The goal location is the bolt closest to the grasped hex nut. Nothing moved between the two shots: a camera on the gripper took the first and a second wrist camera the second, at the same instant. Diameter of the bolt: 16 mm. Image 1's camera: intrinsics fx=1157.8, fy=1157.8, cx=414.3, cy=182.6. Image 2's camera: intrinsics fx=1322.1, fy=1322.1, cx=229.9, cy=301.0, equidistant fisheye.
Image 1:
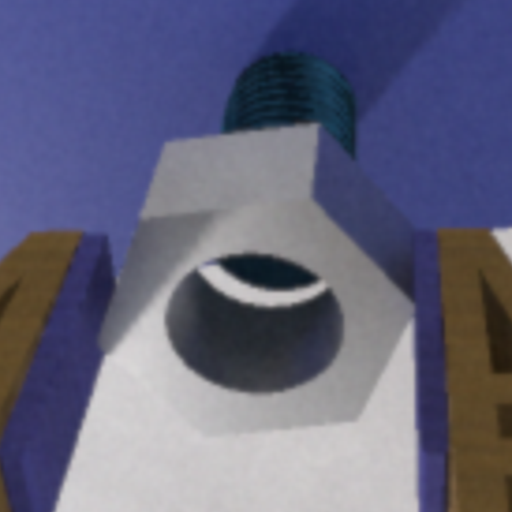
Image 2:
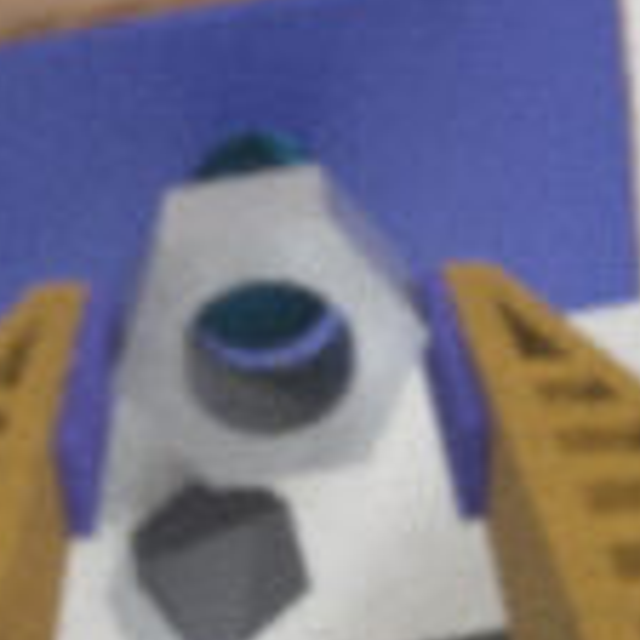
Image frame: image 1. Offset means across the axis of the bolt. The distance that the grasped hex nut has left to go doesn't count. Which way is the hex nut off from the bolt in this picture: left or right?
left
